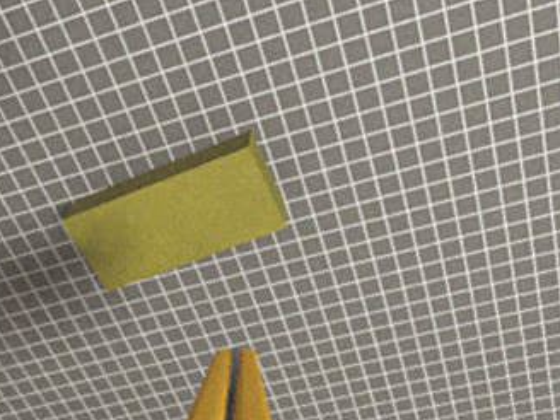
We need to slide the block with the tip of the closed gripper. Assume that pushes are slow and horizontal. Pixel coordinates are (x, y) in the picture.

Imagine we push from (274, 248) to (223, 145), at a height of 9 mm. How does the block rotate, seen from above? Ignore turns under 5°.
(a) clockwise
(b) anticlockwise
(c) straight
b
